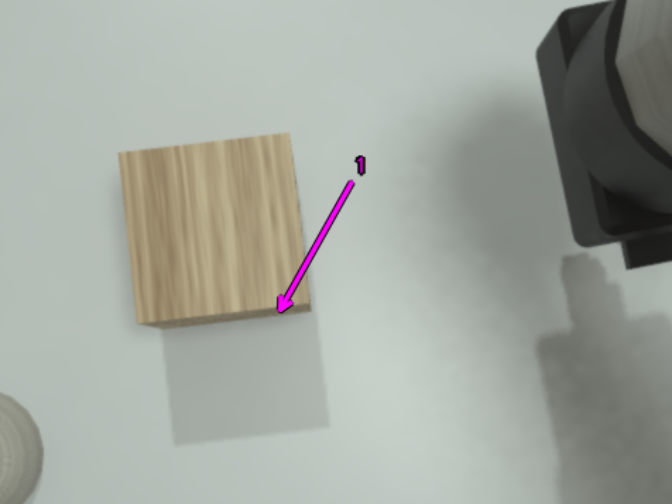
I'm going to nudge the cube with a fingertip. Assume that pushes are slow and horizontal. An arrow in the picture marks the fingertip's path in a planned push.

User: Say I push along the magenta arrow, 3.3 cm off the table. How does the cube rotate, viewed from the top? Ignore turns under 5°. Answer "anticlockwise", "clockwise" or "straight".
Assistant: clockwise
